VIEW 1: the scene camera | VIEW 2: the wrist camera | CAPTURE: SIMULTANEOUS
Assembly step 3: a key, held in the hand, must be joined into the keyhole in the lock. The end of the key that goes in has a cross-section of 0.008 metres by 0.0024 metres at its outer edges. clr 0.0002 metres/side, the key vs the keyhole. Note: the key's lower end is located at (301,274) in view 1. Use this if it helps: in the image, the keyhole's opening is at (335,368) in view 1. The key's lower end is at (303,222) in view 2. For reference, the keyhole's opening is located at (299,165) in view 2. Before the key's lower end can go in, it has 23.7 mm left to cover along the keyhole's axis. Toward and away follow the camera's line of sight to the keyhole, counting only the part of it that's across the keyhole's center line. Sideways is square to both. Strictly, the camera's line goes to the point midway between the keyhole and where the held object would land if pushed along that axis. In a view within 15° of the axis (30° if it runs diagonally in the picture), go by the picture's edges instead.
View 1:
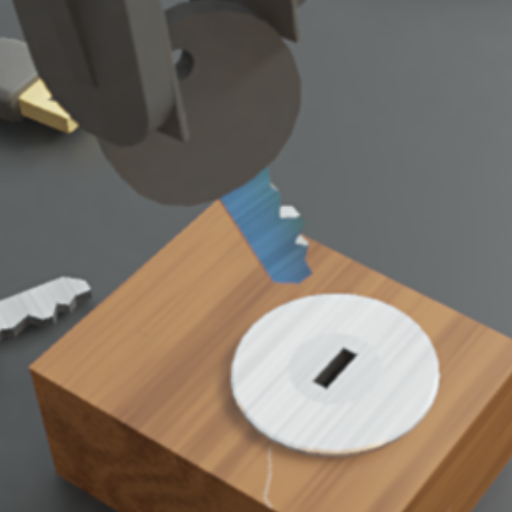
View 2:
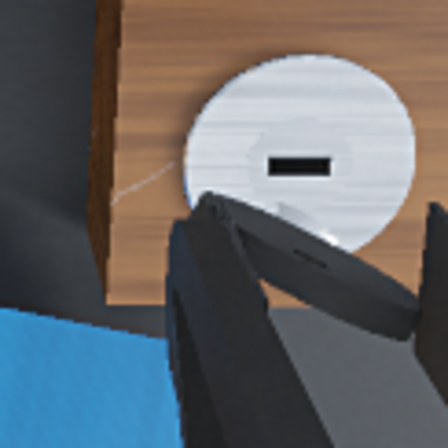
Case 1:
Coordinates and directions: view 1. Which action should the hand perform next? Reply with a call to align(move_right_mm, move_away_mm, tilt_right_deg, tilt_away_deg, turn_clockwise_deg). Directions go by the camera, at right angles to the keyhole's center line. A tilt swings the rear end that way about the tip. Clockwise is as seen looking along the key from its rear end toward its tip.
align(4.5, 3.0, 21, 2, -24)
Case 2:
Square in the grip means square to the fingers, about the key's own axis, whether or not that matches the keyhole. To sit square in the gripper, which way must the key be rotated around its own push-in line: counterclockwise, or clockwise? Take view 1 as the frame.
It must be rotated counterclockwise, by 25.4 degrees.
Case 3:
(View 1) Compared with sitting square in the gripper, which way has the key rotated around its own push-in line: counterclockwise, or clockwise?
It has rotated clockwise, by 25.4 degrees.
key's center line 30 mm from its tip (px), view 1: (208,119)
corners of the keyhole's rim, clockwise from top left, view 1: (343,346), (359,354), (326,390), (310,381)
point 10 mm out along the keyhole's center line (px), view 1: (335,323)
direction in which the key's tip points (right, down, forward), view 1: [0.29, 0.61, 0.74]
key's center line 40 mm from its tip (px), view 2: (304,275)
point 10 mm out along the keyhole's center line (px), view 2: (317,193)
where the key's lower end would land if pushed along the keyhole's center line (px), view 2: (262,153)
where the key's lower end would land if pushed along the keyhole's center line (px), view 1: (305,384)
